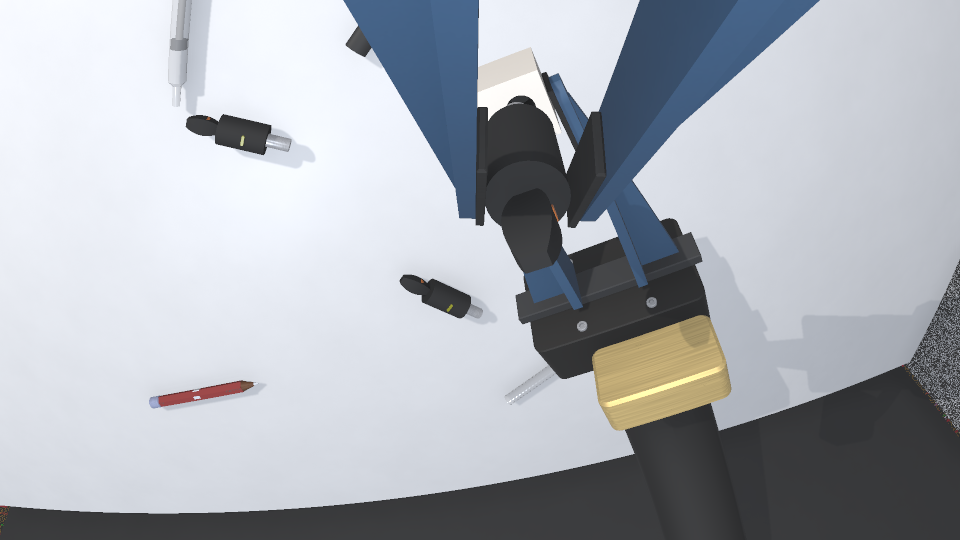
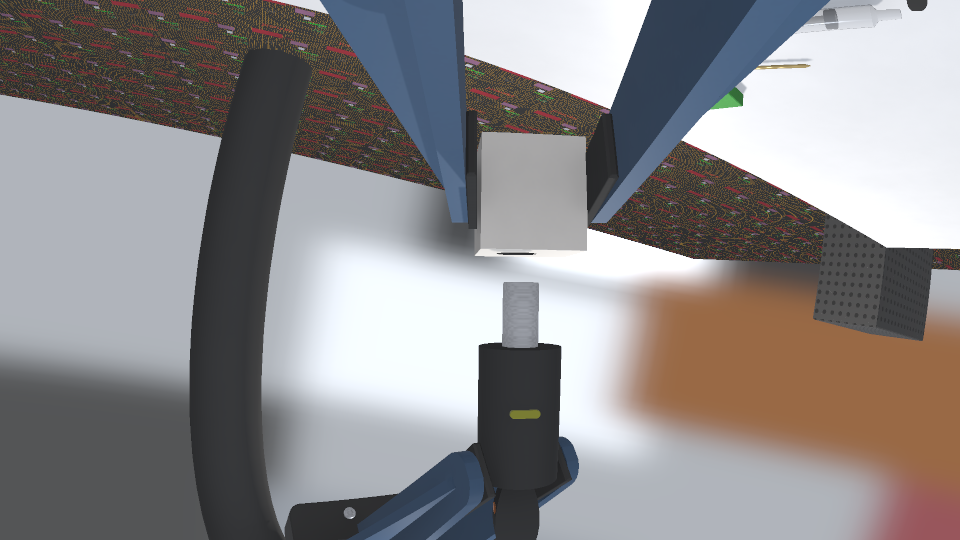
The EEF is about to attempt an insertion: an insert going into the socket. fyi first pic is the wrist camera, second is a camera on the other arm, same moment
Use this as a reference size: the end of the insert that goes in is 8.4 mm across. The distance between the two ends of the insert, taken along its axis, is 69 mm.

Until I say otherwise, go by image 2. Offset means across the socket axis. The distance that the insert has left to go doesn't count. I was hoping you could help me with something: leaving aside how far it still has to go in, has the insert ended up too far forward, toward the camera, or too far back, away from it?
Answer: back
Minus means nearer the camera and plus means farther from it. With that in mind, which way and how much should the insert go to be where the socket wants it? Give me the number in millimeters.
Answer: -1.8 mm
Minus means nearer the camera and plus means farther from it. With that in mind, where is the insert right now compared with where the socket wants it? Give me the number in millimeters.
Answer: +1.8 mm
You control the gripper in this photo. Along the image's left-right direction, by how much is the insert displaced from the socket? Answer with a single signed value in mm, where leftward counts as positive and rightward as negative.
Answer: -1.1 mm
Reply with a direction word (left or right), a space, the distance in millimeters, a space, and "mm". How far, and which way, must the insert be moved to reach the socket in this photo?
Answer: left 1.1 mm
